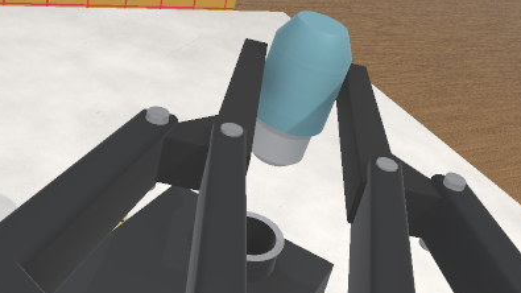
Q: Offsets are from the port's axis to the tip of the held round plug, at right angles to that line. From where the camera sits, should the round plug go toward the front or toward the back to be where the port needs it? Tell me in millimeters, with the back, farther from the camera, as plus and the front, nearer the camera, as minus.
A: +3.8 mm
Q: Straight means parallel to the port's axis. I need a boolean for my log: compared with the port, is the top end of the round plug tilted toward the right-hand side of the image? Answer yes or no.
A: yes
